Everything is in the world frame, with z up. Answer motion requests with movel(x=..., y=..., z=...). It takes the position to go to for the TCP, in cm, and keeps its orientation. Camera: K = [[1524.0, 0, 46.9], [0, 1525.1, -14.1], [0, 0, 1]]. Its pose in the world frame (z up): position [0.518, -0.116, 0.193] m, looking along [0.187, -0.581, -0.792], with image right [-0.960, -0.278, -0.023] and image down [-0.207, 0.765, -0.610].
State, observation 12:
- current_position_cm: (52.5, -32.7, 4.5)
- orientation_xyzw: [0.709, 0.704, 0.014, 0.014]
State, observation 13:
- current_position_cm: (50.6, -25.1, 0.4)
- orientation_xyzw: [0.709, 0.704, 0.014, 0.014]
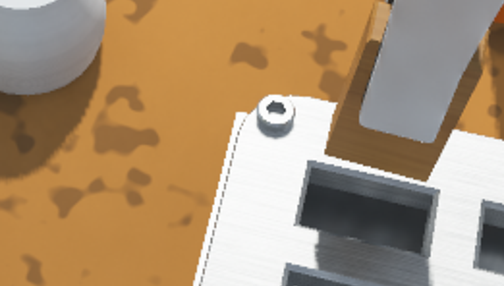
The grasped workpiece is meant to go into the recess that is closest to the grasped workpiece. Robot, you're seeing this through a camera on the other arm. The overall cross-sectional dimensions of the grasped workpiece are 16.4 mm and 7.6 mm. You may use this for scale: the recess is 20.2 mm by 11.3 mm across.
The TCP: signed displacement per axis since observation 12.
(-1.9, 7.6, -4.1)

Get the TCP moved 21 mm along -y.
movel(x=50.6, y=-27.2, z=0.4)
